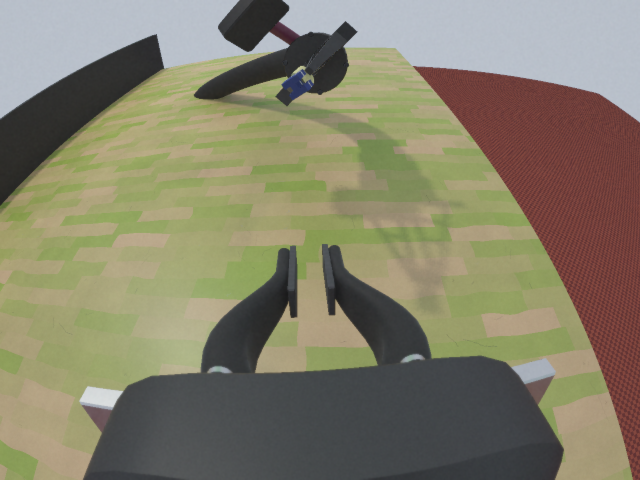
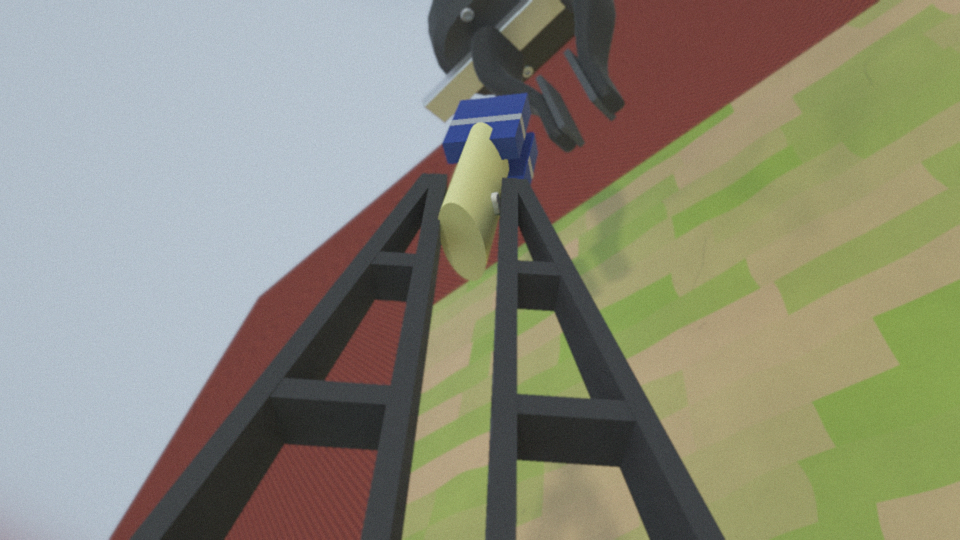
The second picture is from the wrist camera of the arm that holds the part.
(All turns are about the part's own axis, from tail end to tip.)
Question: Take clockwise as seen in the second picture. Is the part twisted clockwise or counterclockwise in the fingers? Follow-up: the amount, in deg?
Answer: Counterclockwise, 15°
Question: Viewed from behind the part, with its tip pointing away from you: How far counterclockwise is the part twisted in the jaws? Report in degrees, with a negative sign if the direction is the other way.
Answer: 15
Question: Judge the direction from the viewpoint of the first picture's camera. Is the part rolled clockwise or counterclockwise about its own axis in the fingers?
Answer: Clockwise
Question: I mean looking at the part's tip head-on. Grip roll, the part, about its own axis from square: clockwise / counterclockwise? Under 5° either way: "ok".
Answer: Clockwise
